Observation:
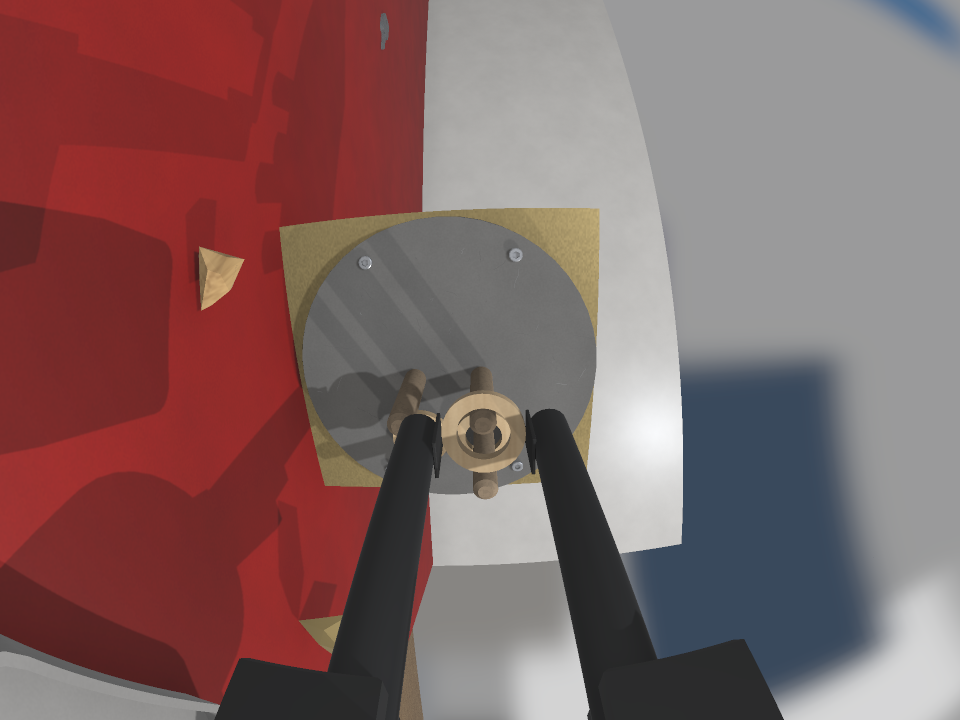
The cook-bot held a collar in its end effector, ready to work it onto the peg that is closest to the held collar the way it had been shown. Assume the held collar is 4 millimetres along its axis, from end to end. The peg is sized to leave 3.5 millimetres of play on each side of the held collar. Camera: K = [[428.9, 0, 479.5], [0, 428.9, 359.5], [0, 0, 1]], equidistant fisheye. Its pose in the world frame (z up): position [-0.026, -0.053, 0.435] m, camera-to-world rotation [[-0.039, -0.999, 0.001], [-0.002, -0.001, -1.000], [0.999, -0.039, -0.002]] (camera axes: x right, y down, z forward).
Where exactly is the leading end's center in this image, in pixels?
(484, 429)
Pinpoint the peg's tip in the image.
(483, 425)
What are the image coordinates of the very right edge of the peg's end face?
(491, 424)
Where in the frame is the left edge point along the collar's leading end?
(443, 430)
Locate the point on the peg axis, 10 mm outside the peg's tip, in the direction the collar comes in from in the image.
(483, 440)
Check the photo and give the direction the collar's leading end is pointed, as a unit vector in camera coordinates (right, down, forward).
[0.06, -0.19, 0.98]
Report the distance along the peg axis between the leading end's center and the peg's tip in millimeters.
8.9 mm
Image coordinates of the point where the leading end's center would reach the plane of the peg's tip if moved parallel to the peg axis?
(483, 416)
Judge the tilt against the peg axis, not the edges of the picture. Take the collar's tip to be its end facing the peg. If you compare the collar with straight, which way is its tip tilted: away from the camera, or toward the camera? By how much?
Away from the camera, 9 degrees
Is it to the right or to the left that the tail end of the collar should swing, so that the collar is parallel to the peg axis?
right
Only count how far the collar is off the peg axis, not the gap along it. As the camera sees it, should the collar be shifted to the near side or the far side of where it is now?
the far side
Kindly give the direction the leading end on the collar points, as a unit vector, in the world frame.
[0.19, -0.98, 0.06]
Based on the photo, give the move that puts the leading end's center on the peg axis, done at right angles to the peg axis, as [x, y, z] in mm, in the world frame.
[-3.0, -1.1, -0.2]
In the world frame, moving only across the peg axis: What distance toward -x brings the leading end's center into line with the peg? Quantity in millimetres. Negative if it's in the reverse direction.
3.0
